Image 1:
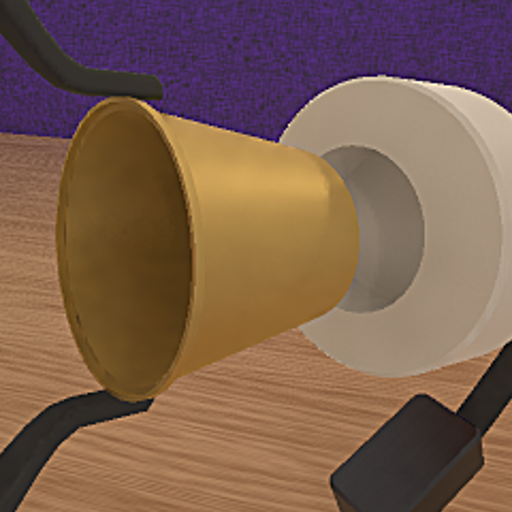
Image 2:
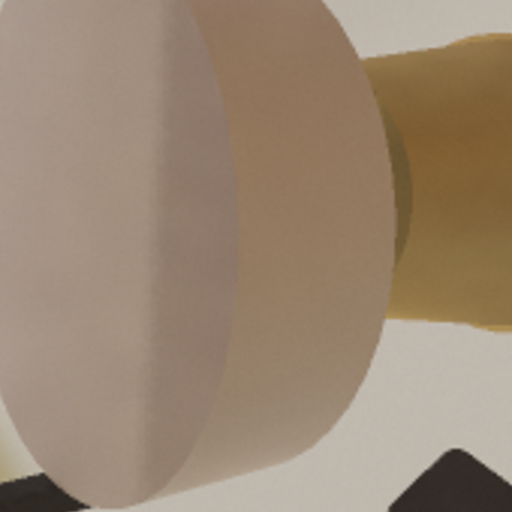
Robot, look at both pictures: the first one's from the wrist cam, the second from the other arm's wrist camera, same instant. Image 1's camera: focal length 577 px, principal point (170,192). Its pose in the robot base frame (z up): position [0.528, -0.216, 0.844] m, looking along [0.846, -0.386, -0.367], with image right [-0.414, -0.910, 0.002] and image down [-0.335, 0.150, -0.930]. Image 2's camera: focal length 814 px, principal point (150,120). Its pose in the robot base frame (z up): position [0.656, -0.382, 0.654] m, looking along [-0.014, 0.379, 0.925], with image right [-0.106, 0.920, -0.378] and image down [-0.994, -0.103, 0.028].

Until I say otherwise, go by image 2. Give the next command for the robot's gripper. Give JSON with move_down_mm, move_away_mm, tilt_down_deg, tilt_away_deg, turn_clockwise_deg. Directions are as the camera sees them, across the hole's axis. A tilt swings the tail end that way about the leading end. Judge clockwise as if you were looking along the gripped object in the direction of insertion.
{"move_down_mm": -0.3, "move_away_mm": 0.1, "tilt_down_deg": 0, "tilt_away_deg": 0, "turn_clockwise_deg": 0}
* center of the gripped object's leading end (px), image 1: (290,233)
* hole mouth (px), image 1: (349,228)
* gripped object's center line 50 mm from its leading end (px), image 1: (120,246)
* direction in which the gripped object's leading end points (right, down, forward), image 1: [0.84, -0.01, 0.54]
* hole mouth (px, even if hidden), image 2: (209,191)
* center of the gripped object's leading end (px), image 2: (312,189)
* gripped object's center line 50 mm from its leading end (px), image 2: (484,181)
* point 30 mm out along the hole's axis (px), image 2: (339,186)
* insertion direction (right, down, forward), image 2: [-0.84, -0.01, -0.54]
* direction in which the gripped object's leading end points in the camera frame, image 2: [-0.84, -0.01, -0.54]
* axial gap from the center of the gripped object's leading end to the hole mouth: 23 mm
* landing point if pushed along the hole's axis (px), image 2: (209,193)
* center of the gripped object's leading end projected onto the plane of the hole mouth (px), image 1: (350,229)
